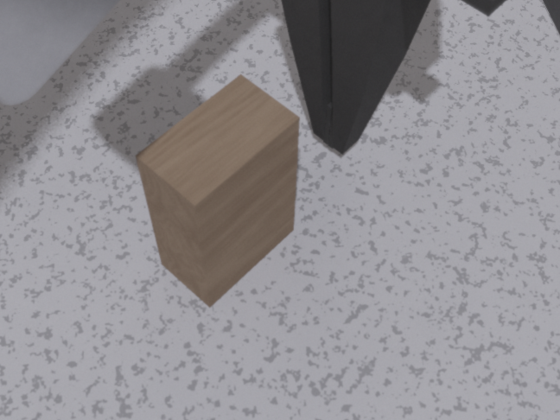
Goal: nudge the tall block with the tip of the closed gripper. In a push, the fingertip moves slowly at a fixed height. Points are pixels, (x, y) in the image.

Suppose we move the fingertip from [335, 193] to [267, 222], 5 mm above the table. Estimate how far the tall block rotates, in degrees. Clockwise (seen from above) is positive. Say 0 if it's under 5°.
0
